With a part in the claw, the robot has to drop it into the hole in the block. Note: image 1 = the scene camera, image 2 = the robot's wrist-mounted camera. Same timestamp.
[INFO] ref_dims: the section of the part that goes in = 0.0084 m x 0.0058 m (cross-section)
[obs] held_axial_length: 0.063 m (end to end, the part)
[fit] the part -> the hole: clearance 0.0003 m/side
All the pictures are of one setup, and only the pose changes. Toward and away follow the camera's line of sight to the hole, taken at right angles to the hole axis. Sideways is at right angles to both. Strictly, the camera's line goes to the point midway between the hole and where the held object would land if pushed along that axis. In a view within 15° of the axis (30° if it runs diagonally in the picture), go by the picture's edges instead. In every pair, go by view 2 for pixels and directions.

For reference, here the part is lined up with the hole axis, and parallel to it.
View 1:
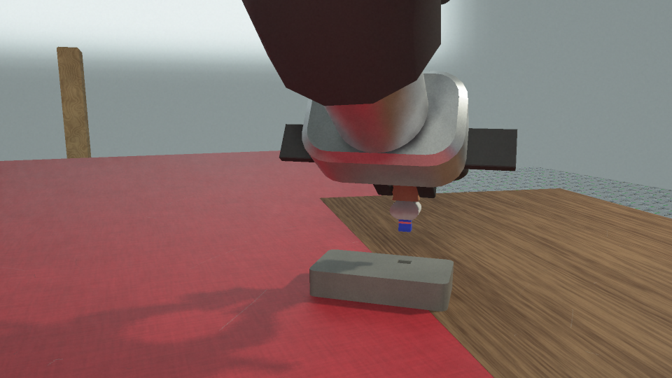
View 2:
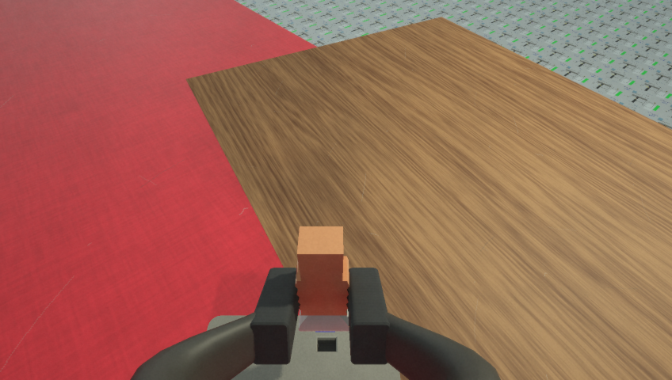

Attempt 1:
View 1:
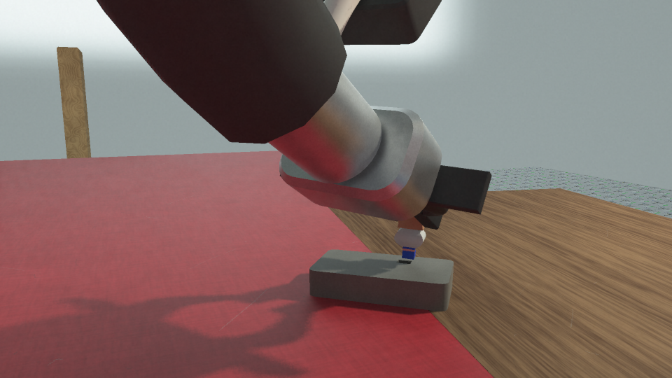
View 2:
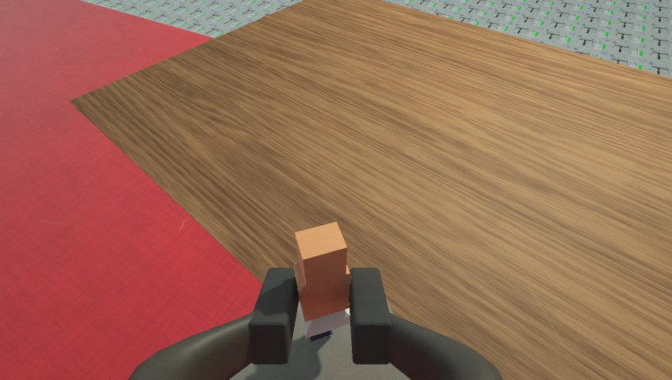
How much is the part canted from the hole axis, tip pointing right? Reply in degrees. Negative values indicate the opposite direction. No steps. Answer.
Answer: -3
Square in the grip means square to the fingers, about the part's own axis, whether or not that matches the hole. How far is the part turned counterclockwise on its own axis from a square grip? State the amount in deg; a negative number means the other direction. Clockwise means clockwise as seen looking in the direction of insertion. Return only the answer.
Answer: 18
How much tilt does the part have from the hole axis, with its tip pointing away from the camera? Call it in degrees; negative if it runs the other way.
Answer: -1
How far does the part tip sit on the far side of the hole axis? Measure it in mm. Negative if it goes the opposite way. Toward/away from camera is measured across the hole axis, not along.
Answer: 0.3

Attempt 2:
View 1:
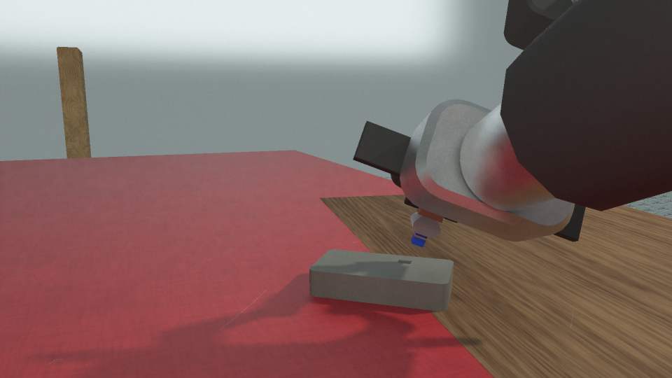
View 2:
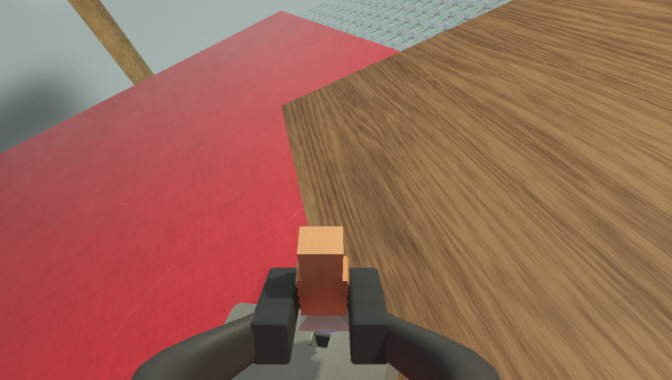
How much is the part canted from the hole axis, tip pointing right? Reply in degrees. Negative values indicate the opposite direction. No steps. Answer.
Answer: -12
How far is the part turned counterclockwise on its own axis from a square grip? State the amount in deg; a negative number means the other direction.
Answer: 0
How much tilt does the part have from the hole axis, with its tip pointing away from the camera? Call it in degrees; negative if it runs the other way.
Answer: 18
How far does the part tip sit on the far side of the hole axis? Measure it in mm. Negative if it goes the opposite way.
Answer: -5.9

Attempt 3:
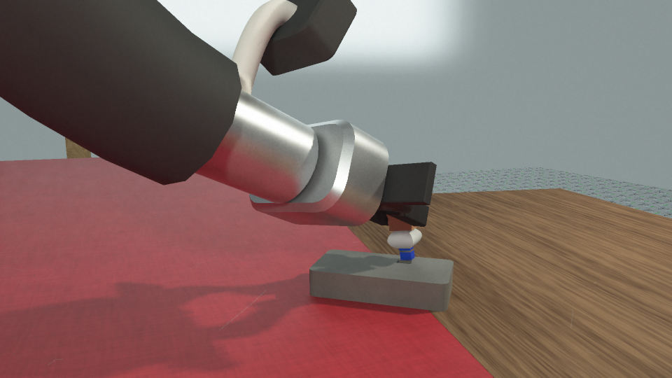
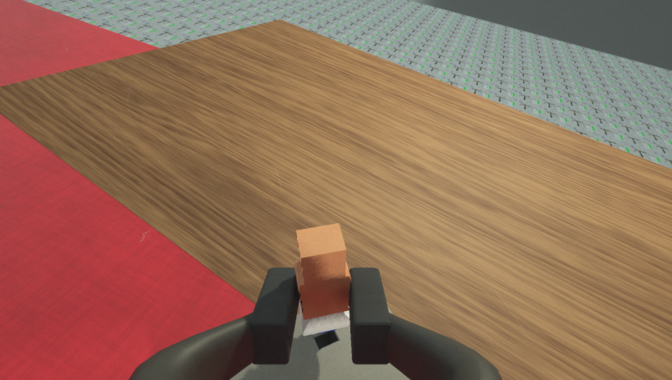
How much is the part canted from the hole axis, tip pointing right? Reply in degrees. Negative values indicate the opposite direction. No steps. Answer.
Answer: 7
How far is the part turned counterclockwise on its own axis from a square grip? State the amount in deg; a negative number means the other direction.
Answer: 12
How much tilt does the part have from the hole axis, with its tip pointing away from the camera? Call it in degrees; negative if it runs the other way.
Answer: 7
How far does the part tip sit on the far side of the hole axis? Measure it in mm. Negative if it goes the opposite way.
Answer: 4.4

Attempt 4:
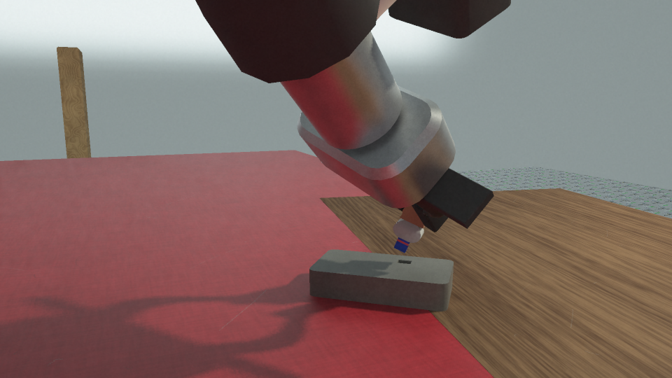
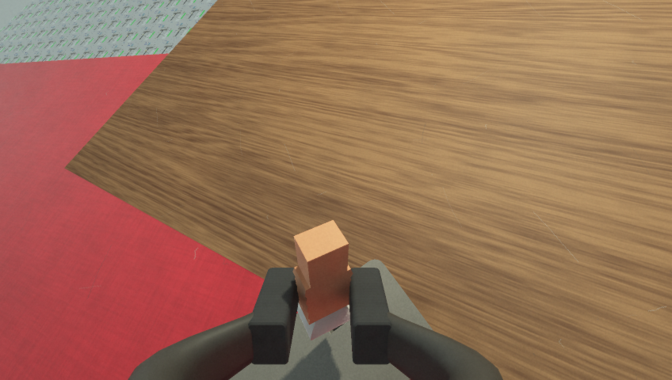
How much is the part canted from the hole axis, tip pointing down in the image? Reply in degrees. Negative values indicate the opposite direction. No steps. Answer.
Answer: 19
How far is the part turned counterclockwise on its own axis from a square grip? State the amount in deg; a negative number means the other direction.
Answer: 28
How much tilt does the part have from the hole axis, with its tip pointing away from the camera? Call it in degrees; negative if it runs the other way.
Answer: 10
